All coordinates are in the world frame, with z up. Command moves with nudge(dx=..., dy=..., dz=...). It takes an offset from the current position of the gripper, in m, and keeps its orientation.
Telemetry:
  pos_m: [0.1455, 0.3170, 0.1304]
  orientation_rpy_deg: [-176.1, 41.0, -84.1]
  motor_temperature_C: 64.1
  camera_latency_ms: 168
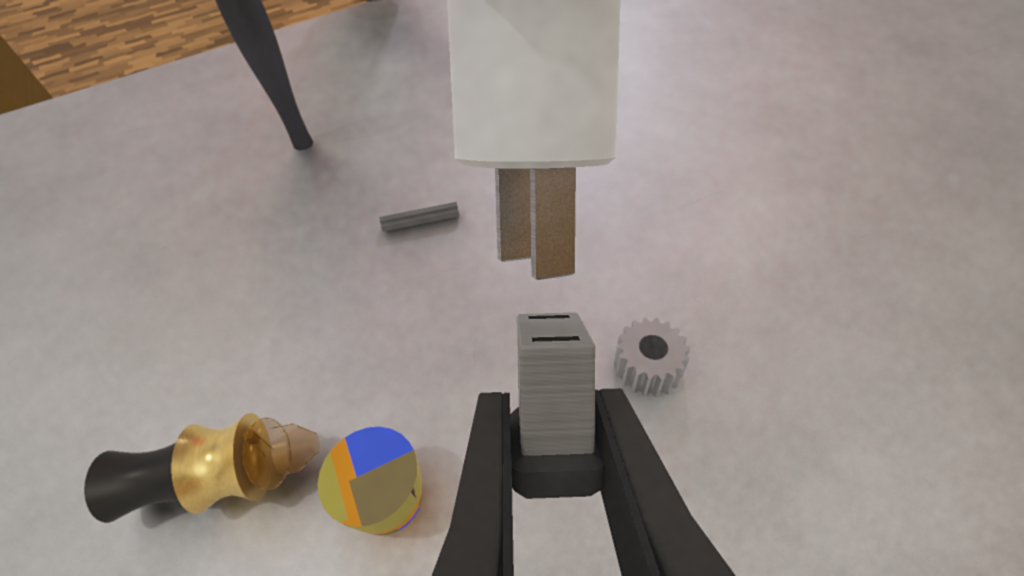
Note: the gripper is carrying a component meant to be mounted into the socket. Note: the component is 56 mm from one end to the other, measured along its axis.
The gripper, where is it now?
[0.1455, 0.3170, 0.1304]
